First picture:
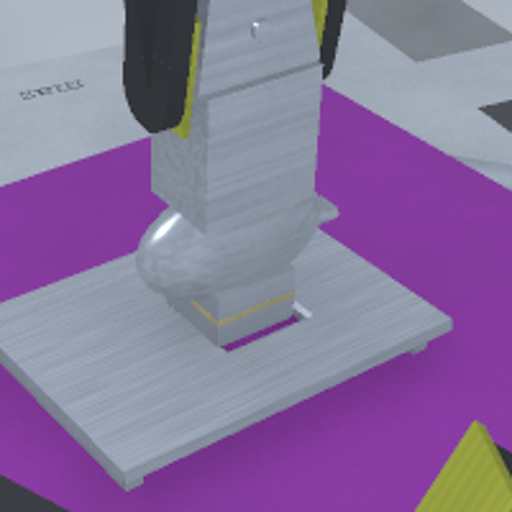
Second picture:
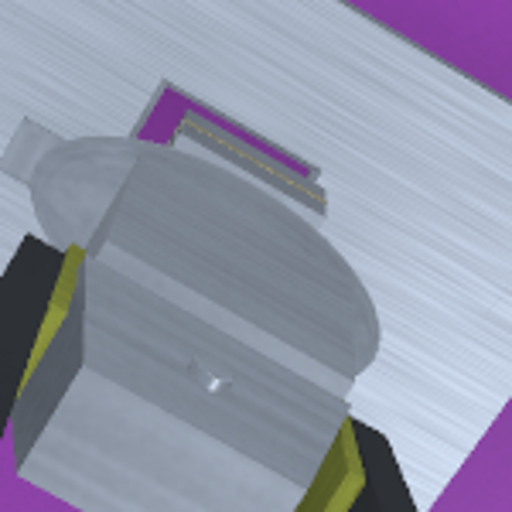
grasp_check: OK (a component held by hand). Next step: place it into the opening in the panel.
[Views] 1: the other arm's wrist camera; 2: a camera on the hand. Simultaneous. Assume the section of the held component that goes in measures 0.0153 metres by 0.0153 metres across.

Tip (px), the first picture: (228, 310)
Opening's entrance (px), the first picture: (239, 309)
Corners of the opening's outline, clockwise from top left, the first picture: (173, 303), (250, 271), (307, 314), (228, 349)
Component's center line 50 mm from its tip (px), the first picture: (238, 38)
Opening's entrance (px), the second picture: (197, 199)
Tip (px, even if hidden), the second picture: (217, 213)
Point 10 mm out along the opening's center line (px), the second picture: (188, 235)
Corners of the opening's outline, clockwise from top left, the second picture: (165, 88), (312, 173), (227, 304), (85, 224)
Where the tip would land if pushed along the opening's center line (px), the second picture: (218, 210)
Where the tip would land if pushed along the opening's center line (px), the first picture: (228, 313)
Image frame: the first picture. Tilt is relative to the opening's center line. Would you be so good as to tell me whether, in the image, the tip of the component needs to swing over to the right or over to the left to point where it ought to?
It needs to swing 3° over to the right.
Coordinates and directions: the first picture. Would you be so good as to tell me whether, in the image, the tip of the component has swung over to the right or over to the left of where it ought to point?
It has swung 3° over to the left.
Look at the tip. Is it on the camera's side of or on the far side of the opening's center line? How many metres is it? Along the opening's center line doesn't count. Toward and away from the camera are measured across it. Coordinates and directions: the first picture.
Camera's side, 0.001 m
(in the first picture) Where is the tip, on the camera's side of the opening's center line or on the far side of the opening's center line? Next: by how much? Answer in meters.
Camera's side, 0.001 m
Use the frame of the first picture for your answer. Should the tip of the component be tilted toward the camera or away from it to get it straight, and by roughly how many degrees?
Toward the camera, 2°
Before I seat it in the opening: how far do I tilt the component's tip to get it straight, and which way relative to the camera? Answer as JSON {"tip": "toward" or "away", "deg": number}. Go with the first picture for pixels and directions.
{"tip": "toward", "deg": 2}
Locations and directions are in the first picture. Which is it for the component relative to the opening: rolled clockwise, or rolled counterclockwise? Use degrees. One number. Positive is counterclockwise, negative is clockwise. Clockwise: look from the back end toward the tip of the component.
0
